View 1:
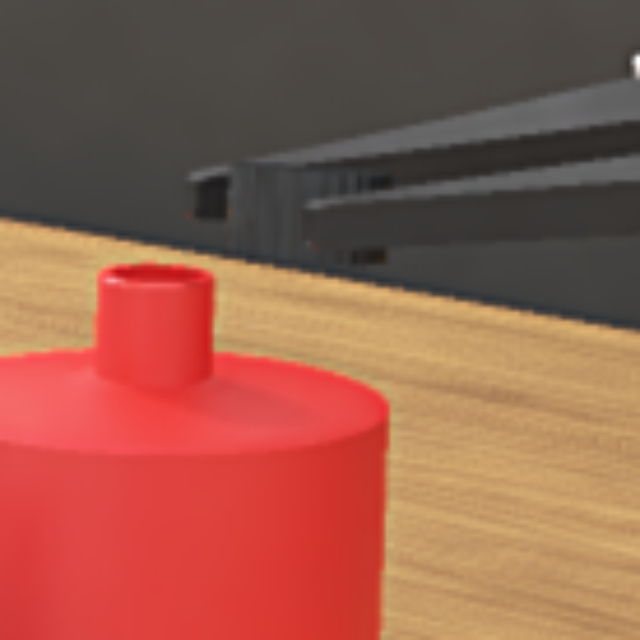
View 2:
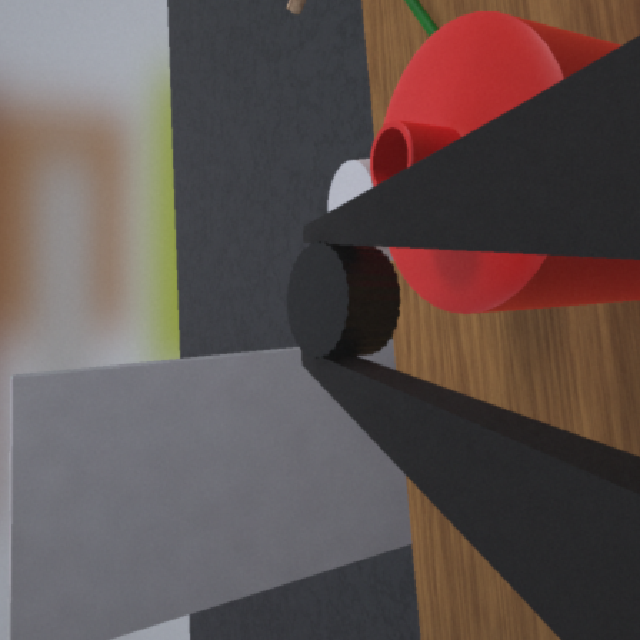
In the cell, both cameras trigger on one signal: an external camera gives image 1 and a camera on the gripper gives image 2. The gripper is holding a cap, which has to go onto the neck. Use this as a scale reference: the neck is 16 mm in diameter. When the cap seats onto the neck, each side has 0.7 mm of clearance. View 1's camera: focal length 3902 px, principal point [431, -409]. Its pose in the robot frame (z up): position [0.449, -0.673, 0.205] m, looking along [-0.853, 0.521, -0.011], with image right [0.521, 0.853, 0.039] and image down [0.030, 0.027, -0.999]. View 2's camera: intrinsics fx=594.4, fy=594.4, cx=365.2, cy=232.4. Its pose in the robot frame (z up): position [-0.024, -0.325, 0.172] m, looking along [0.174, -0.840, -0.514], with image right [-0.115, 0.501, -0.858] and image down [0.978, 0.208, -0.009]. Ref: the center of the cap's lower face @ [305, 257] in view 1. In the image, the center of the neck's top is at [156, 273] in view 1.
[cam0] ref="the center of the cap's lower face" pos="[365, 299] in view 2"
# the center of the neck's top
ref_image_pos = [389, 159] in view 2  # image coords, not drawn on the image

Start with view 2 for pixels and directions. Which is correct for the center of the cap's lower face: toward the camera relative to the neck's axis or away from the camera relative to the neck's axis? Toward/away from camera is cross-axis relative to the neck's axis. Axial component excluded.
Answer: toward

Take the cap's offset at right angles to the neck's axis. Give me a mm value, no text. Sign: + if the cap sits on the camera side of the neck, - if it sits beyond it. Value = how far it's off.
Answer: 2

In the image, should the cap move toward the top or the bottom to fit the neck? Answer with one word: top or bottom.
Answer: top

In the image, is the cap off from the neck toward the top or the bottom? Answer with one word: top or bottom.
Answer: bottom

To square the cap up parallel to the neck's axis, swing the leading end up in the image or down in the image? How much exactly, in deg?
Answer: up, 4 deg

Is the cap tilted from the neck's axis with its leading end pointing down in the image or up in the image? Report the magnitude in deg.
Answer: down, 4 deg

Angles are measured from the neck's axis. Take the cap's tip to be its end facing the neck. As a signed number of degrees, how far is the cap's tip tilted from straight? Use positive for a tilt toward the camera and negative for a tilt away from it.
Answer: -6°

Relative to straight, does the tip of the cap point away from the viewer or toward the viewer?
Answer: away
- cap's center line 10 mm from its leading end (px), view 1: [310, 180]
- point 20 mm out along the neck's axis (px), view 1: [162, 126]
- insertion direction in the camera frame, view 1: [-0.04, 1.00, 0.01]
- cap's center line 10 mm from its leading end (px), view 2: [322, 299]
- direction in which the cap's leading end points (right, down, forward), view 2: [0.80, 0.07, 0.60]
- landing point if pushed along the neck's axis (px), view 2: [393, 298]
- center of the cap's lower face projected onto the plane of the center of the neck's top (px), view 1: [303, 307]

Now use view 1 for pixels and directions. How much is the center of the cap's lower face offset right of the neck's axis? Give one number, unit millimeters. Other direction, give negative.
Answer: 20

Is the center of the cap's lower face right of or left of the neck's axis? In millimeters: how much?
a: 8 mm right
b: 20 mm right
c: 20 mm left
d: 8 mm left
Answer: b
